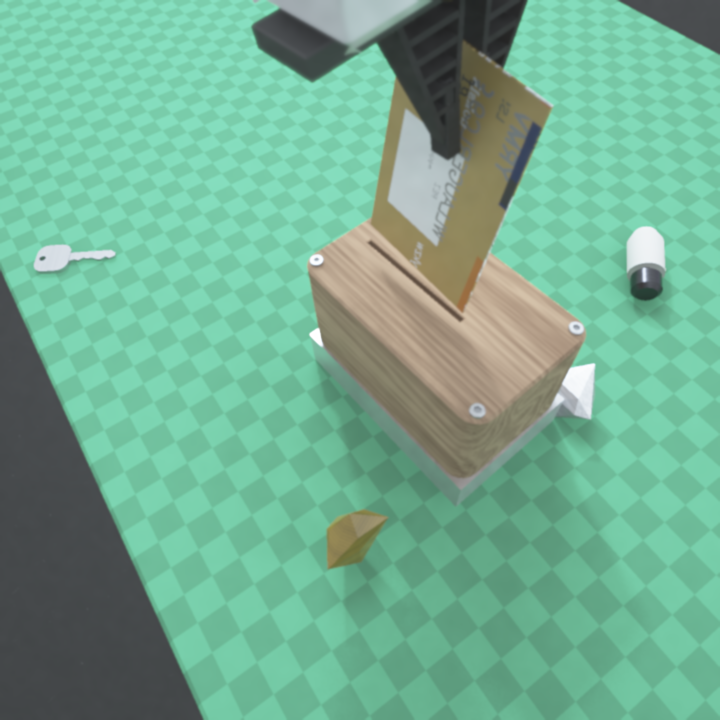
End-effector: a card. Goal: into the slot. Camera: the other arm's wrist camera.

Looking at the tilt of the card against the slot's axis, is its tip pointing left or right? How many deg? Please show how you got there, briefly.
Tip at (415, 266)
50 mm back along its center line: (444, 161)
If it were straight, that would be at (420, 161)
The difference has a component of 24.0 px right
At about 3.2 px/mm, that's 24.0 / 3.2 = 7.5 mm
Its upper end leans asin(7.5 / 50) = 9° that way, so its tip points left
Final answer: left, 9°

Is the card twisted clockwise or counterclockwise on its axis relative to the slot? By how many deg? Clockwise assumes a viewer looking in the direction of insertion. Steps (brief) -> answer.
Across its tip, its midline runs from (373, 226) to (460, 310)
Matched to the slot, that would run from (372, 226) to (461, 310)
So it's rolled about 1° clockwise
Final answer: clockwise, 1°

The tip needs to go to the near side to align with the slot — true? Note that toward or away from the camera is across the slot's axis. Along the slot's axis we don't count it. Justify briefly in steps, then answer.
Tip at (415, 266), slot at (413, 278)
Gap along the axis ≈ 9.6 mm
Pushed straight in, it lands at (414, 282)
Its miss has a component of 4.2 px to the near side
Scale that way ≈ 1.93 px/mm
Offset = 4.2 / 1.93 = 2.2 mm
Final answer: no

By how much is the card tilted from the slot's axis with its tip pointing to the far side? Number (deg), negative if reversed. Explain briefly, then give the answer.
Tip at (415, 266)
50 mm back along its center line: (444, 161)
If it were straight, that would be at (420, 161)
The difference has a component of 1.6 px to the far side
At about 2.13 px/mm, that's 1.6 / 2.13 = 0.8 mm
Its upper end leans asin(0.8 / 50) = 1° that way, so its tip points to the near side
Final answer: -1
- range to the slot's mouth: 23.8 cm
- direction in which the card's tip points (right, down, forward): [-0.11, 0.53, 0.84]
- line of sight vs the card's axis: 43°
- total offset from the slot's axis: 2.2 mm
